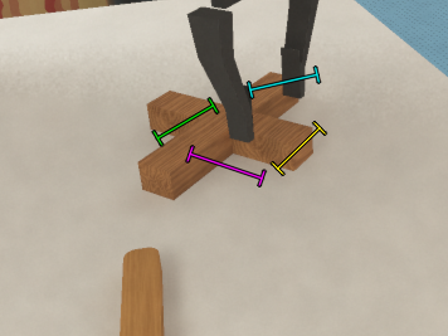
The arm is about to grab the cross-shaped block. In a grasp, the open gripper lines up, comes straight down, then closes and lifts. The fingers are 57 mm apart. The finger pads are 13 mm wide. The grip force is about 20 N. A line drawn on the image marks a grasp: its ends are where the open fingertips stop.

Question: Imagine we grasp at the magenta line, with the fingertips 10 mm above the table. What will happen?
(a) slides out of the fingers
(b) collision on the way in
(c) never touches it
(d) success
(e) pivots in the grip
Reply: b
